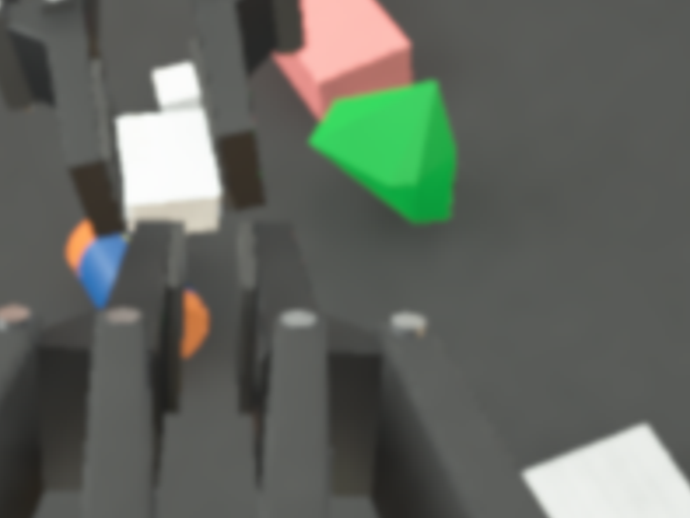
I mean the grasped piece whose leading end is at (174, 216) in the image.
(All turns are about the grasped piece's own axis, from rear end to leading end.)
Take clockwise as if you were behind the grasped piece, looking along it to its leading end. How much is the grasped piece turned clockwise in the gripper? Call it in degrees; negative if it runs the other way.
-9
